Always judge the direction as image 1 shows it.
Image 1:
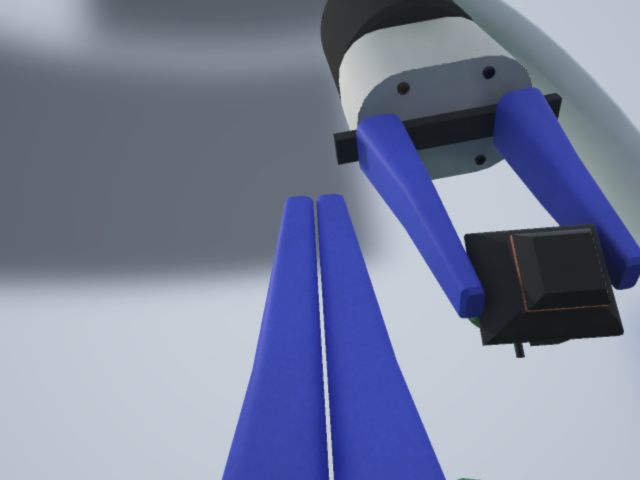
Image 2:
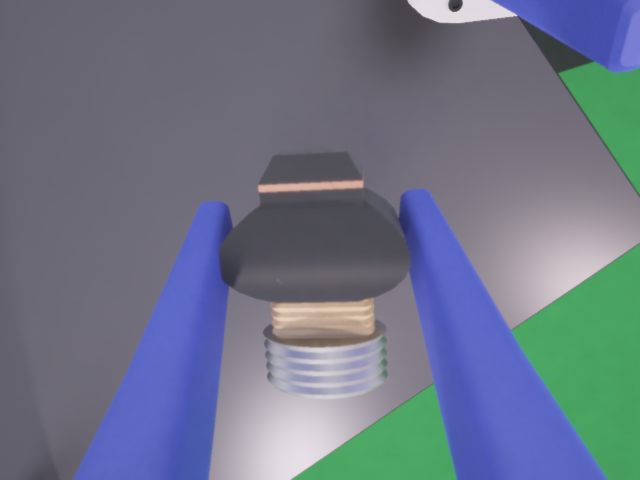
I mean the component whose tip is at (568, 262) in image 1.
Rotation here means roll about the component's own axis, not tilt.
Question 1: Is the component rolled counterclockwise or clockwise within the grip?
Clockwise
